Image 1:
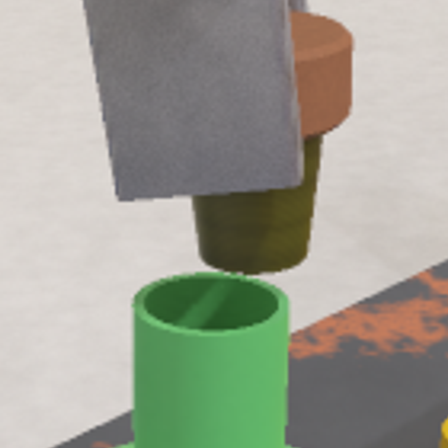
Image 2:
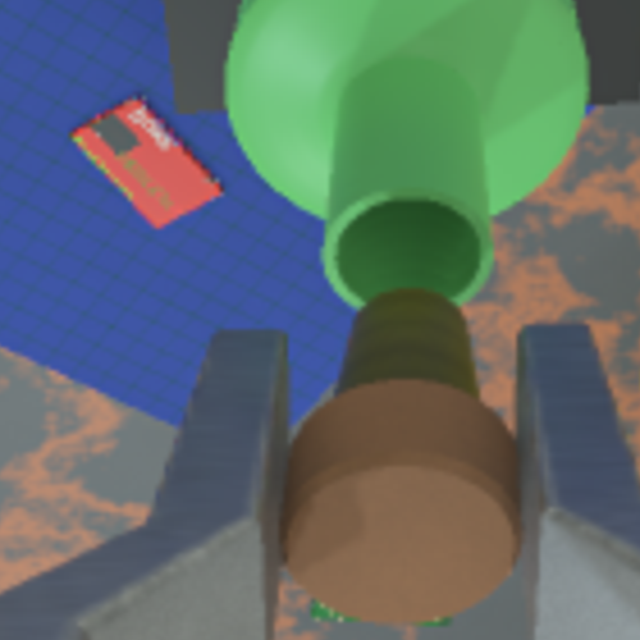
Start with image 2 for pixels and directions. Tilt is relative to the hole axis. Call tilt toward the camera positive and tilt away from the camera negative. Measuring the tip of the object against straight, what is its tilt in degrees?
-2°
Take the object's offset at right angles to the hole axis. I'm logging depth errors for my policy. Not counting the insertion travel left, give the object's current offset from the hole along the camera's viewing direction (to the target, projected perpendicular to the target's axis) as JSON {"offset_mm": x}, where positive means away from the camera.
{"offset_mm": 5.8}
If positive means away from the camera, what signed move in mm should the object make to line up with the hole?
-5.8 mm
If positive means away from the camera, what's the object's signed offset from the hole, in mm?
+5.8 mm
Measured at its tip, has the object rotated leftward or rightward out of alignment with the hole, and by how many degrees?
Rightward, 2°
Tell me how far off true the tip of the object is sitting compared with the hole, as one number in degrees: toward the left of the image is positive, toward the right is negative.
-2°
